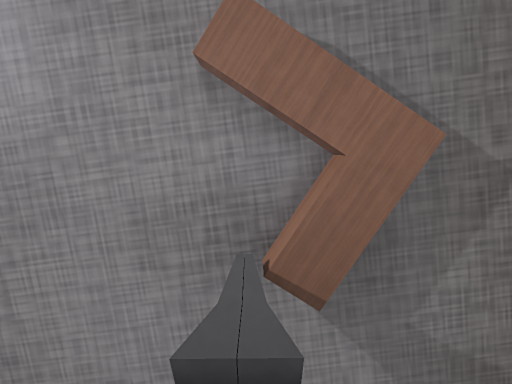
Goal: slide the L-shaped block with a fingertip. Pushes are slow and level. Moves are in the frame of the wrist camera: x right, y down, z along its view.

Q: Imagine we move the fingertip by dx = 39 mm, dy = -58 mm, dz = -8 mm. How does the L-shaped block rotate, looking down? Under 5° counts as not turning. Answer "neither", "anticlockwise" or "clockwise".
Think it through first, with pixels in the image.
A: The push goes from (245, 261) to (357, 97).
In the image, it goes mostly up.
The center of mass is at (320, 149).
The push's line passes through the center of mass.
Pushing up, through the center of mass, slides it with almost no turn.
Answer: neither

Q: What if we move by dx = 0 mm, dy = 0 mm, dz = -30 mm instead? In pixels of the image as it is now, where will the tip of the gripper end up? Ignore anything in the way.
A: (241, 285)

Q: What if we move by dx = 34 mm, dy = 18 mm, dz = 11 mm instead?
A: (329, 299)

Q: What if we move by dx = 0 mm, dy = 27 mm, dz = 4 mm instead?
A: (245, 330)

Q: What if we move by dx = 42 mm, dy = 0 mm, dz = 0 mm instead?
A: (359, 261)
